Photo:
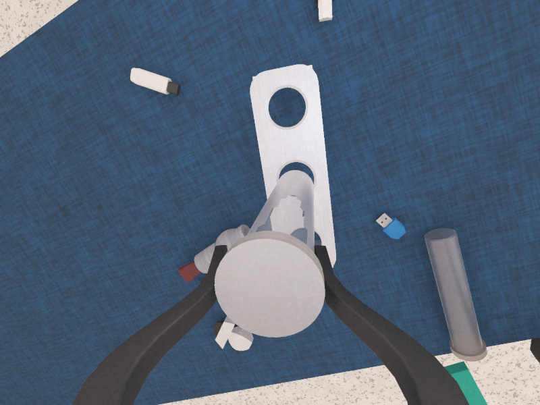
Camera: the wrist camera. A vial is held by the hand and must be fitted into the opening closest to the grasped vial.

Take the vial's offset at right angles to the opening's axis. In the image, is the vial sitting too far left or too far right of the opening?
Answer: Right

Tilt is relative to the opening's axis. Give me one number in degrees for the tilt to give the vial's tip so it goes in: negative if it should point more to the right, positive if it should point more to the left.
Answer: -3°
